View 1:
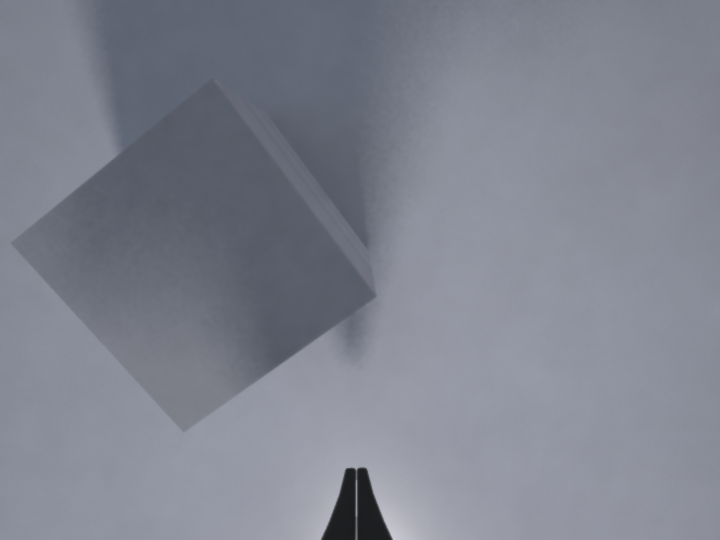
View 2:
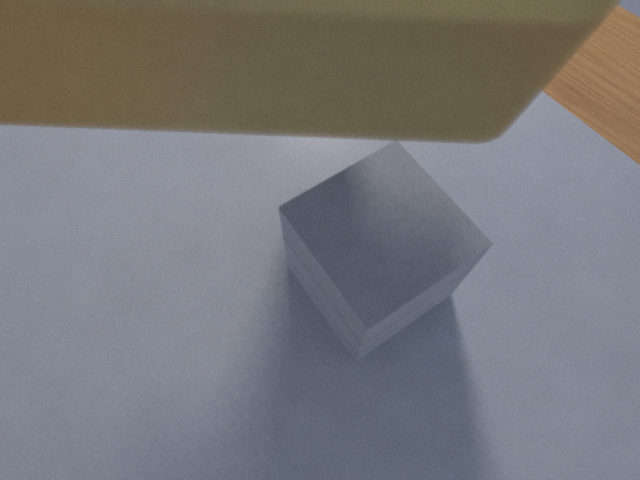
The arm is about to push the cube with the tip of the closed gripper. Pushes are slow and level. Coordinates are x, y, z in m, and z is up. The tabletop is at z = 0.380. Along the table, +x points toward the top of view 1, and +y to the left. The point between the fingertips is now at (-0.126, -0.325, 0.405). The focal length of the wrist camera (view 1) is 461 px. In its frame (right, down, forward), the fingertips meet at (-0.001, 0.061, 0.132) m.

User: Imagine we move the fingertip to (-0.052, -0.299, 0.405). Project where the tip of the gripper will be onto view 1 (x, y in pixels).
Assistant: (249, 226)

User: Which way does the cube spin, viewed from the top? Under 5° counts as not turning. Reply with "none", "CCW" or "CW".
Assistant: CCW
